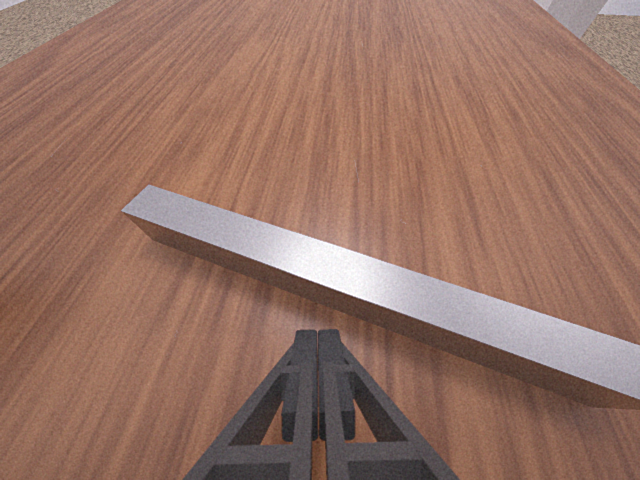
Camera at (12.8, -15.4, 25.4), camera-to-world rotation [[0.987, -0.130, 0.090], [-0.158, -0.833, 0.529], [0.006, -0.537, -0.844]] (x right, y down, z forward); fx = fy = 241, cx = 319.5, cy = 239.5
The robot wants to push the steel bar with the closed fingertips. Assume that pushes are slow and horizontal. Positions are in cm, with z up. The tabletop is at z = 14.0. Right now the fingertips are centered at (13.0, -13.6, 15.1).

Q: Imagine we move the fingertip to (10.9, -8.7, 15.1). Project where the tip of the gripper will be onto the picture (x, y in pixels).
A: (261, 244)

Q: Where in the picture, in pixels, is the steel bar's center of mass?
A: (341, 281)

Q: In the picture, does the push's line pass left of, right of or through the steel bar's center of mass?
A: Left of it

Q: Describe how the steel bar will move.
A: It slides, and turns clockwise by about 10° (seen from above).
